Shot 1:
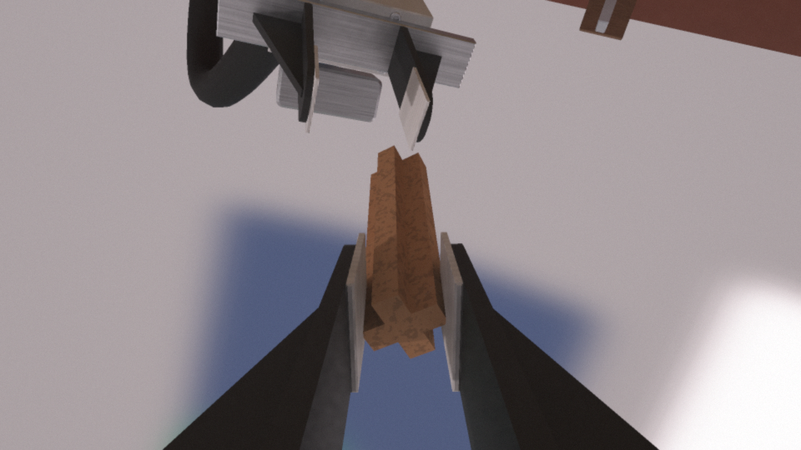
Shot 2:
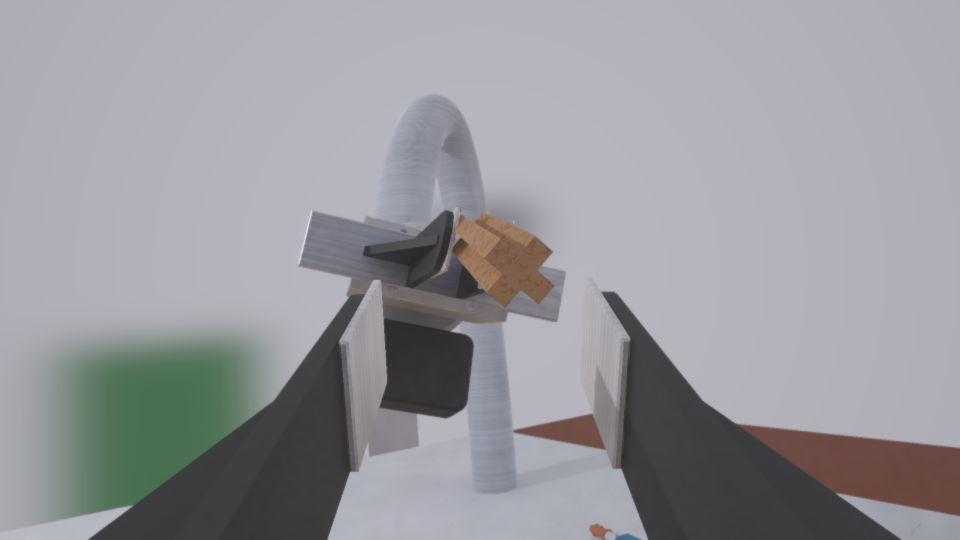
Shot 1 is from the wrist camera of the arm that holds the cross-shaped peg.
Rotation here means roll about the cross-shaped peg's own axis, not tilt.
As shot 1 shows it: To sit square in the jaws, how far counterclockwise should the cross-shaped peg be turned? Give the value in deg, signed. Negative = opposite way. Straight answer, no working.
-26
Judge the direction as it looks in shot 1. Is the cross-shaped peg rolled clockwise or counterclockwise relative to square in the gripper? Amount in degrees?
counterclockwise, 26°
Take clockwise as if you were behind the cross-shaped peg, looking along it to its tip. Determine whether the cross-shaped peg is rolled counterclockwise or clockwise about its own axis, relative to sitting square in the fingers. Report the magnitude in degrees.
counterclockwise, 26°
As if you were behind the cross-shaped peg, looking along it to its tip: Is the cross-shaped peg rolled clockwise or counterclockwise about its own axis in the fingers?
counterclockwise
